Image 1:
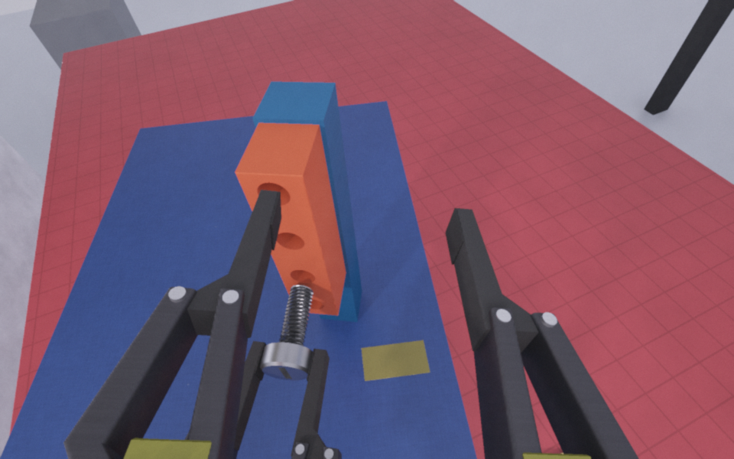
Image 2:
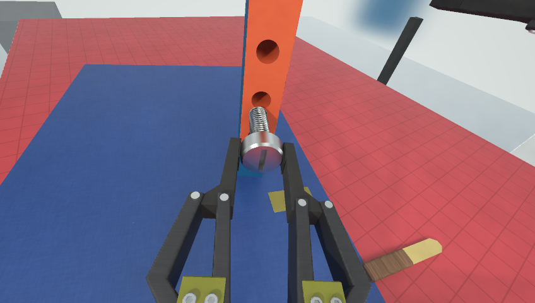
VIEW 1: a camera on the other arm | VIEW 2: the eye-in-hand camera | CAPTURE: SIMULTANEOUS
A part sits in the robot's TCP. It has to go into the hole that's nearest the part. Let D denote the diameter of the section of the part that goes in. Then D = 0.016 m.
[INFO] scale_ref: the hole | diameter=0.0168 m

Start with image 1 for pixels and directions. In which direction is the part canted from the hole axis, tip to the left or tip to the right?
Left

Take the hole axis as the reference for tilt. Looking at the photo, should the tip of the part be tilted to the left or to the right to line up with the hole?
To the right.

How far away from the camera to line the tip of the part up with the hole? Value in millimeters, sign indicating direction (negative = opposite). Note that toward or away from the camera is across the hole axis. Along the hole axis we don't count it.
-11

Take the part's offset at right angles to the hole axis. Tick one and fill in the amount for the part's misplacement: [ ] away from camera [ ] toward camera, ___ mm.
Away from camera, 11 mm
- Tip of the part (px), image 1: (302, 289)
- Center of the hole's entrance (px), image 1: (302, 276)
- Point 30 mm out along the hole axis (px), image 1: (291, 318)
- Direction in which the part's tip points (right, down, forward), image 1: [0.07, -0.79, 0.61]
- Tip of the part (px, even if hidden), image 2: (257, 113)
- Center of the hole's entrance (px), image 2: (261, 100)
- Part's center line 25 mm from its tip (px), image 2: (259, 132)
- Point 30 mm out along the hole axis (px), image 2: (262, 121)
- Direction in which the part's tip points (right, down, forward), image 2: [-0.07, -0.72, 0.69]
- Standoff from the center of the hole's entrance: 4 mm
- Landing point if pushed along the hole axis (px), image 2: (257, 111)
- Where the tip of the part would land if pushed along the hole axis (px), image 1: (303, 284)
